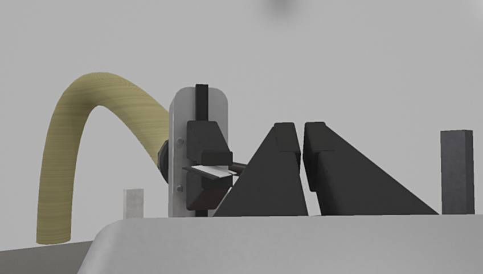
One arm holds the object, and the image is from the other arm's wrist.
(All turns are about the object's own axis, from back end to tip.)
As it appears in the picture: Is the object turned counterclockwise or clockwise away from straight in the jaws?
Clockwise
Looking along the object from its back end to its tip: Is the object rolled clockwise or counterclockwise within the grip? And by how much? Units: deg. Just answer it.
Counterclockwise, 18°
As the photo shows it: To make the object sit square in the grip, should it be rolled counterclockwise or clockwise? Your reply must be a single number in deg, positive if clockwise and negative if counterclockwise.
-18
